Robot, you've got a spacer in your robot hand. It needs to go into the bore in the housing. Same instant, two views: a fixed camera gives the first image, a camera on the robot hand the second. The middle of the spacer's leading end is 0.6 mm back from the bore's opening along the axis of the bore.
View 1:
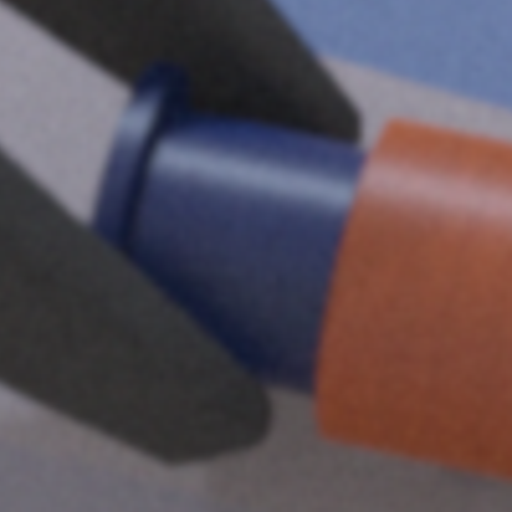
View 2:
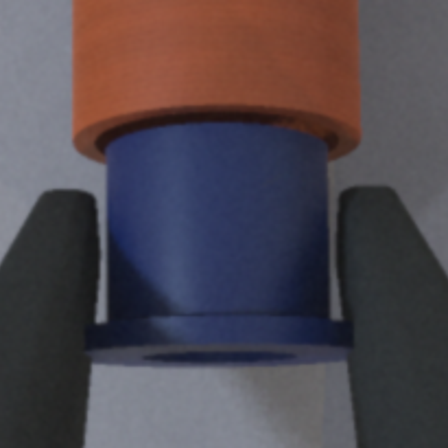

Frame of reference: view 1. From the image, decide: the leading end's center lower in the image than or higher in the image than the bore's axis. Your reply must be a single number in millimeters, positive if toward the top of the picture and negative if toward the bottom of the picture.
0.0
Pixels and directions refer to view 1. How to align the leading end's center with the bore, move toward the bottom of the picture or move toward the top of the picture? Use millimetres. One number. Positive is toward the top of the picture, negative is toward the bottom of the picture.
0.0
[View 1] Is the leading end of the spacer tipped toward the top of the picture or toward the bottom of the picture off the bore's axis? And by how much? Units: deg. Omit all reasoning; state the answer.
0.0 deg
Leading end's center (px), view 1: (350, 275)
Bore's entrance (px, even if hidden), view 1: (359, 277)
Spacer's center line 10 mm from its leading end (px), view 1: (213, 246)
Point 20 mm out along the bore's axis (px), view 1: (84, 218)
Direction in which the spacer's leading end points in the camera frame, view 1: [0.98, 0.21, -0.05]
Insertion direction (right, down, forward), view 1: [0.98, 0.21, -0.05]
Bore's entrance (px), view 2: (216, 144)
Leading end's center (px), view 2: (216, 152)
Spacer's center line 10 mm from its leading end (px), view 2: (218, 275)
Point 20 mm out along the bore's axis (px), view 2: (219, 392)
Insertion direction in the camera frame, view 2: [-0.01, -0.99, 0.11]
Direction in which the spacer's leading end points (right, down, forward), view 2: [-0.01, -0.99, 0.11]
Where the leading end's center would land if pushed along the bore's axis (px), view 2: (216, 144)
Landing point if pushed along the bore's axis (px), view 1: (359, 277)
